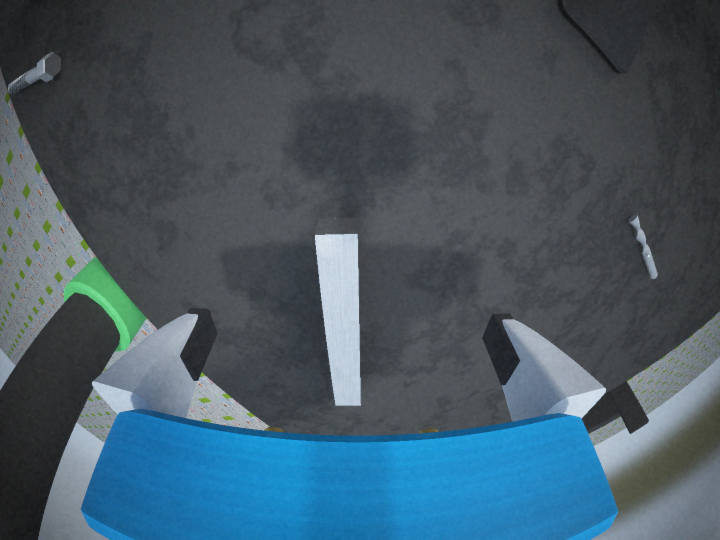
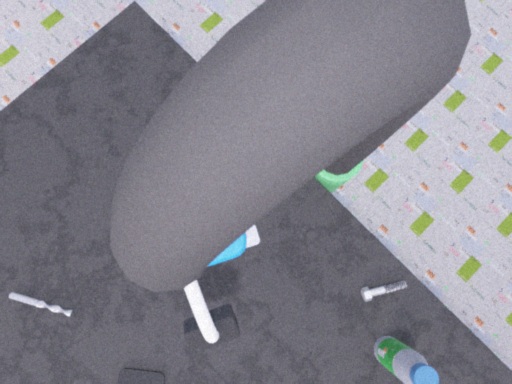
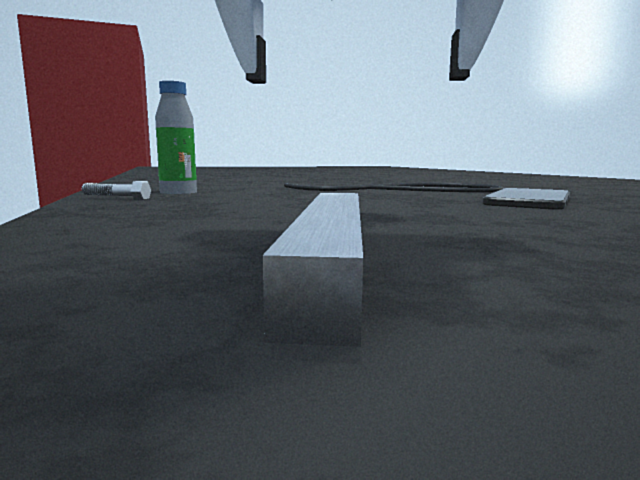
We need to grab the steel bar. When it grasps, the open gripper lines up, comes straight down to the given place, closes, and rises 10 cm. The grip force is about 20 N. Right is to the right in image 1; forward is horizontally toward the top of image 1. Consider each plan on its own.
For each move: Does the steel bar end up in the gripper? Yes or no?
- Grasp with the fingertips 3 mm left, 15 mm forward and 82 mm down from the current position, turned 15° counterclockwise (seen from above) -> No
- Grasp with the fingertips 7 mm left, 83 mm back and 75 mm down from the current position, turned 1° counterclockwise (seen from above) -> Yes
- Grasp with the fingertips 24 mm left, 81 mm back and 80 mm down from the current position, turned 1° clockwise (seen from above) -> Yes
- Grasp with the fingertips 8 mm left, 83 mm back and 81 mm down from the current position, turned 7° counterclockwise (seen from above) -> Yes
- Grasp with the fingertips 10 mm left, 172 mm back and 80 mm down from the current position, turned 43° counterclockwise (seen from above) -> No
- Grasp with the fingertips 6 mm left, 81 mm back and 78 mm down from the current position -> Yes
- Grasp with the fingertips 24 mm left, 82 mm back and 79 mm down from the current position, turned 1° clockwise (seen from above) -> Yes
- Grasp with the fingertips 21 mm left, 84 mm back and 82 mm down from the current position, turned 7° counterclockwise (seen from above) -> Yes
